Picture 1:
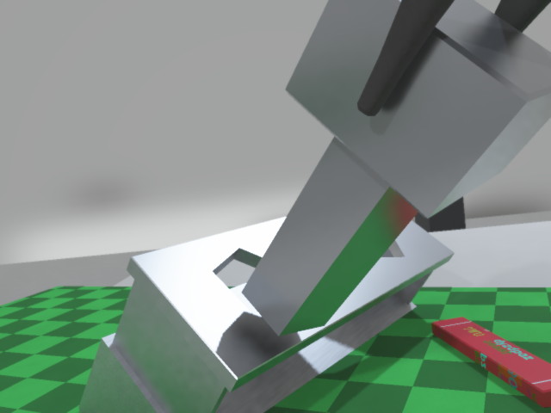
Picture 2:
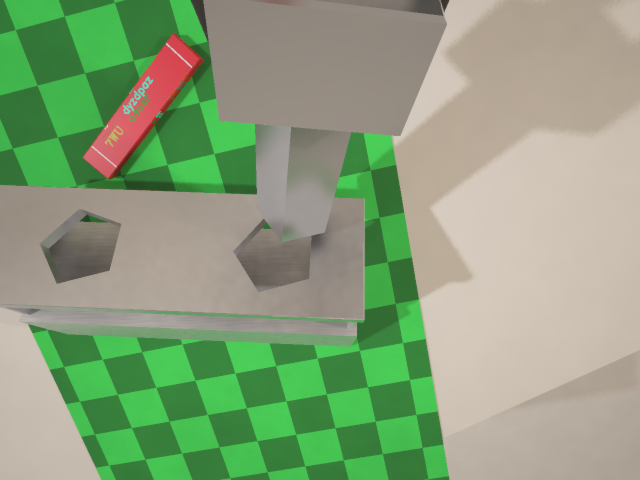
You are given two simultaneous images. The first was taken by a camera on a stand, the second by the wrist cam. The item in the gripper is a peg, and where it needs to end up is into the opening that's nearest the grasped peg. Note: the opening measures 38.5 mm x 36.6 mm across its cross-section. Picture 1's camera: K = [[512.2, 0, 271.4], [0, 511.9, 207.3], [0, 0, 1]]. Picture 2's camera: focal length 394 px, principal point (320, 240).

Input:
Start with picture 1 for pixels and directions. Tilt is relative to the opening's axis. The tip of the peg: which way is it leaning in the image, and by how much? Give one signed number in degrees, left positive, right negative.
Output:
4°
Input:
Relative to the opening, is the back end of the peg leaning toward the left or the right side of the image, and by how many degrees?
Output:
Toward the right side, 4 degrees
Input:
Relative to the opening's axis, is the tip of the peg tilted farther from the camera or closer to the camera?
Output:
farther
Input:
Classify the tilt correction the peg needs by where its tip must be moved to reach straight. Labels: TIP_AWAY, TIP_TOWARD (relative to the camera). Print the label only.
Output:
TIP_TOWARD
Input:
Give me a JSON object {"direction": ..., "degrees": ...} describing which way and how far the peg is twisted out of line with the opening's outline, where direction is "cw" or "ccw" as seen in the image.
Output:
{"direction": "ccw", "degrees": 2}
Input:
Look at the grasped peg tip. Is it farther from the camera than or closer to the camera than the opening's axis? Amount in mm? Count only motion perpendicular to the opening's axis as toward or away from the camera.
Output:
closer, 15.0 mm
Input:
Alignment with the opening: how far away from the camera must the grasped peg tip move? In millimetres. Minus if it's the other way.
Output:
+15.0
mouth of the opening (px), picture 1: (259, 280)
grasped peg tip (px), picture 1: (285, 298)
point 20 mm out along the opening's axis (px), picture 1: (278, 242)
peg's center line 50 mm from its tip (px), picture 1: (351, 203)
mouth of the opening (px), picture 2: (275, 253)
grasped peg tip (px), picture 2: (294, 212)
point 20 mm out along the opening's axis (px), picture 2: (270, 236)
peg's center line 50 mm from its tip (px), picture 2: (304, 135)
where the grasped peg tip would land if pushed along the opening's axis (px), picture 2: (295, 220)
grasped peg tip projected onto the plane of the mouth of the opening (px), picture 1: (275, 316)
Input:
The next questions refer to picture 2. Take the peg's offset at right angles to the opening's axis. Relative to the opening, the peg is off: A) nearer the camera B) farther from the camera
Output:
B
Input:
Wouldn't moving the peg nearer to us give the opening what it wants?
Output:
Yes
